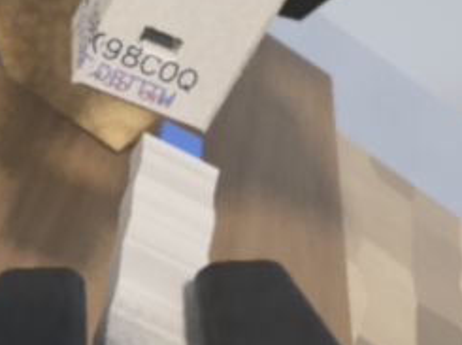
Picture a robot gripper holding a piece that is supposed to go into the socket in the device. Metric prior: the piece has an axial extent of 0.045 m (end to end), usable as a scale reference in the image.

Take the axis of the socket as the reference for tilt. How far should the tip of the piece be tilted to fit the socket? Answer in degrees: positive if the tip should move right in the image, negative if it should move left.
-7.2°
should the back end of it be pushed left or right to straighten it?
right
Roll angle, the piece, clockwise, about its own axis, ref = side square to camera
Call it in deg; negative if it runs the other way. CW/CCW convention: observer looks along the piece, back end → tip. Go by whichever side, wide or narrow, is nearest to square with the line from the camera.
+21.3
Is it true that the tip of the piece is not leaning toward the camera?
Yes
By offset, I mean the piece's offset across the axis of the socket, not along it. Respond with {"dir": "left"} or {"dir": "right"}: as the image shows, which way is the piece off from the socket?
{"dir": "right"}
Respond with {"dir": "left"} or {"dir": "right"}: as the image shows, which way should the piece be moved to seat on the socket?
{"dir": "left"}
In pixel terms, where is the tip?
[178, 137]
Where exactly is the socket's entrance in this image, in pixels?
[160, 44]
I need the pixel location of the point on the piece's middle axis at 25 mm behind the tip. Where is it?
[155, 296]
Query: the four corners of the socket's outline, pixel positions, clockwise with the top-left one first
[145, 26], [184, 42], [173, 61], [135, 45]
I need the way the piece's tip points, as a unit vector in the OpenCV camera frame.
[0.12, -0.63, 0.76]
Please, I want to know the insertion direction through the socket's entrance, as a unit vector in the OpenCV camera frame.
[-0.02, -0.70, 0.72]
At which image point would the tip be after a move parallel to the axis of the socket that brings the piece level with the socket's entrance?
[168, 47]
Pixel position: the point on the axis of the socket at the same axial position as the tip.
[168, 133]
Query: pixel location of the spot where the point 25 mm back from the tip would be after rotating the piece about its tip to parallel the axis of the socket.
[197, 315]
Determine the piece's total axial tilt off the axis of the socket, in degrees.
9.0°
